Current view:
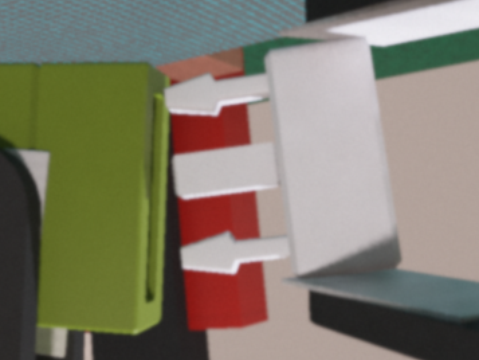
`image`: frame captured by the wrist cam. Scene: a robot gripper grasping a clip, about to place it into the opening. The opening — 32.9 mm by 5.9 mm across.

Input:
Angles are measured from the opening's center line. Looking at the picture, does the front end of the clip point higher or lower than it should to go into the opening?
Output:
lower

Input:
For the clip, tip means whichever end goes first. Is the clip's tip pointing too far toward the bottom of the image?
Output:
Yes

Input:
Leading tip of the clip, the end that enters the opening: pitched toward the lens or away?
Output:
Toward the lens

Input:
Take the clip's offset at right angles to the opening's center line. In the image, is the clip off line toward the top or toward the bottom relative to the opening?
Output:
Toward the top

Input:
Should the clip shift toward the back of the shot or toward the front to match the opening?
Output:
Toward the front

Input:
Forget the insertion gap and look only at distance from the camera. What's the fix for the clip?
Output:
Move it toward the camera.
